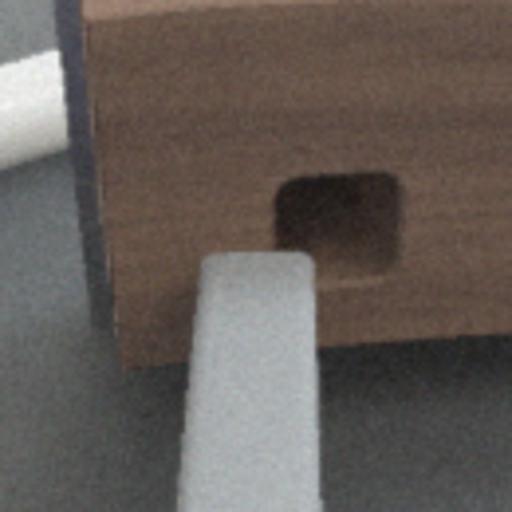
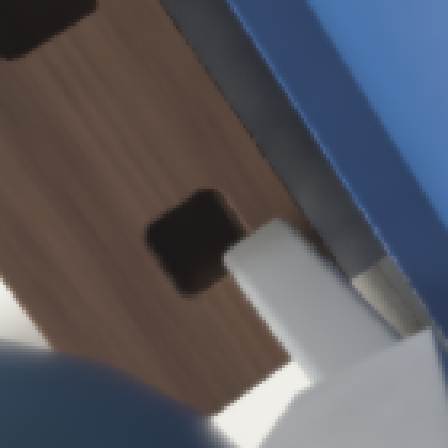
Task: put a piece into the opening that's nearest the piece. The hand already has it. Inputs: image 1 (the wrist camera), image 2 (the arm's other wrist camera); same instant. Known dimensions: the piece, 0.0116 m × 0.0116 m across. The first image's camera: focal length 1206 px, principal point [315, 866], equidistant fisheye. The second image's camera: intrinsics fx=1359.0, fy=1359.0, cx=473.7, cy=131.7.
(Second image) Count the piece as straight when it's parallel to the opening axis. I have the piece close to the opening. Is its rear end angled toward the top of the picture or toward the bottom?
Bottom
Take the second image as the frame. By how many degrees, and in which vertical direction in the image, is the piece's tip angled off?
8.8° up
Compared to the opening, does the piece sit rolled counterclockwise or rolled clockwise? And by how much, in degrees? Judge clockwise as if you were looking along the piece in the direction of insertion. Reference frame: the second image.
0.0°
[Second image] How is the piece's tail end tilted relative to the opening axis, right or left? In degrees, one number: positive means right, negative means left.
5.5
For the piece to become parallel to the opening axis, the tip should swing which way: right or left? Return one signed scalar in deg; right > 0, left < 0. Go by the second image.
5.5
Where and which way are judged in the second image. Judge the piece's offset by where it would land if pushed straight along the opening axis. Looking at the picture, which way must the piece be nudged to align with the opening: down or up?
Up
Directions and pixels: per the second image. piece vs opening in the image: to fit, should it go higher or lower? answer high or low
high
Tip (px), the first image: [257, 298]
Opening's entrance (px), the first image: [337, 232]
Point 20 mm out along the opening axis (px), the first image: [383, 336]
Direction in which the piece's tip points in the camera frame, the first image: [-0.02, -0.86, 0.51]
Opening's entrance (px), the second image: [201, 242]
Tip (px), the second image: [271, 263]
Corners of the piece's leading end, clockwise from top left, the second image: [219, 256], [283, 212], [321, 270], [259, 314]
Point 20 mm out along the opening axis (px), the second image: [216, 260]
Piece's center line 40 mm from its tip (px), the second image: [347, 353]
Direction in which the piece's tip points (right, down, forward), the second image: [-0.38, -0.20, 0.90]
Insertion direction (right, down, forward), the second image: [-0.29, -0.05, 0.96]
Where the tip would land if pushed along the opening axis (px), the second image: [270, 262]
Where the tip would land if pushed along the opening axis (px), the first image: [255, 292]
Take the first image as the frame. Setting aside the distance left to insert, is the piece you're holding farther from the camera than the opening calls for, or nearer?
Farther
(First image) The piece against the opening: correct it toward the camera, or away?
toward the camera
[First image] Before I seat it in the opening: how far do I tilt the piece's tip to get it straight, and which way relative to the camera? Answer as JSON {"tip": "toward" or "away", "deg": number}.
{"tip": "toward", "deg": 3.4}
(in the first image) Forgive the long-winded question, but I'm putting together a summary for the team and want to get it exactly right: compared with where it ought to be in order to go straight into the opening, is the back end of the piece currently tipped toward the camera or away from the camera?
Toward
